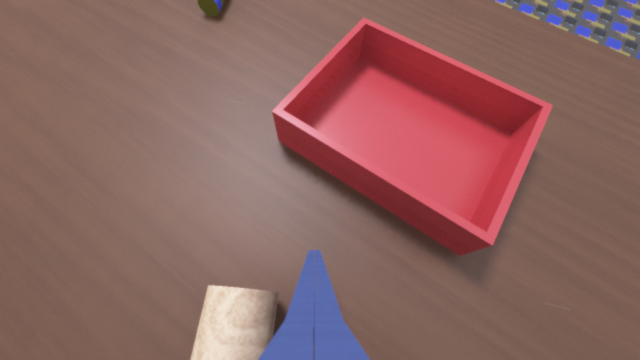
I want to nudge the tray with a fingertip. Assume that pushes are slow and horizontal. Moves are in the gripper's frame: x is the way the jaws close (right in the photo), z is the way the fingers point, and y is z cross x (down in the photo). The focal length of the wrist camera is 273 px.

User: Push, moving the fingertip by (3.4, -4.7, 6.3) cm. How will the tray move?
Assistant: It slides, and turns clockwise by about 20° (seen from above).
